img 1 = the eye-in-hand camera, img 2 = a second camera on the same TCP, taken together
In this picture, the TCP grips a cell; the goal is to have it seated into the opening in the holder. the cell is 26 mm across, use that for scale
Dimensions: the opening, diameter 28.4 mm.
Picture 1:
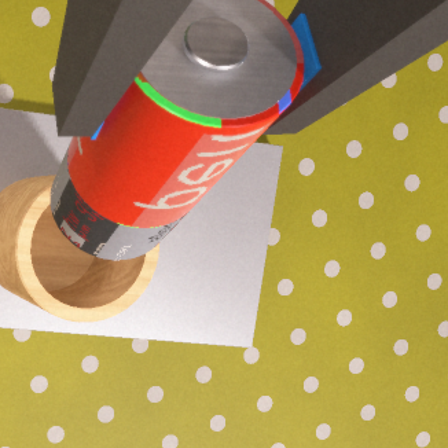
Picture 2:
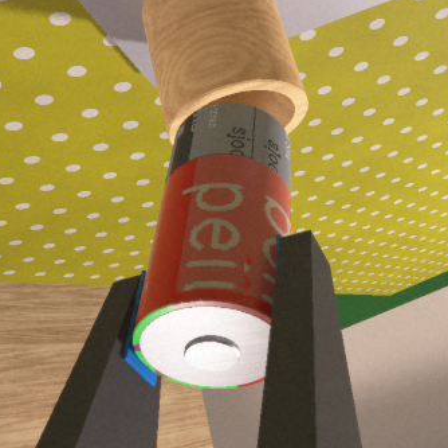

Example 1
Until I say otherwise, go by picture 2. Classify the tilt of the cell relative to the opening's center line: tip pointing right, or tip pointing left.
Right
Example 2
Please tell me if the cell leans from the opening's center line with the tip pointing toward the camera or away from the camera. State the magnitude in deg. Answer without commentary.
Away, 25°
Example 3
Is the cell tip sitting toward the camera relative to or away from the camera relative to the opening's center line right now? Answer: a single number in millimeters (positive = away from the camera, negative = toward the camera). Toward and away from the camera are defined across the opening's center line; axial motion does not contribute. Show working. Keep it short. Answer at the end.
Picture 2: tip at x=232, y=148, opening at x=239, y=123
Picture 1: tip at x=110, y=204, opening at x=89, y=248
Let g be the gap along the axis, d the offset away from picture 2's camera, and s the offset to the right in picture 2
s ≈ -3.1 mm
In picture 2 it looks 5.1 mm out along the axis: 0.88 g + 0.48 d + 0.01 s = 5.1
In picture 1 it looks -10.1 mm across the axis (down is positive): 1.0 d + 0.08 s = -10.1
Solving: g = 11.2 mm, d = -9.9 mm
Answer: -9.9
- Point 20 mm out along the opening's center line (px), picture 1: x=128, y=256
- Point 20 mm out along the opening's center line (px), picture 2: x=259, y=196
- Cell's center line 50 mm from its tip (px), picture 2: x=212, y=349
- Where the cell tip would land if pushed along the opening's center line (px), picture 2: x=221, y=106
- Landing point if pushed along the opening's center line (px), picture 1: x=89, y=203
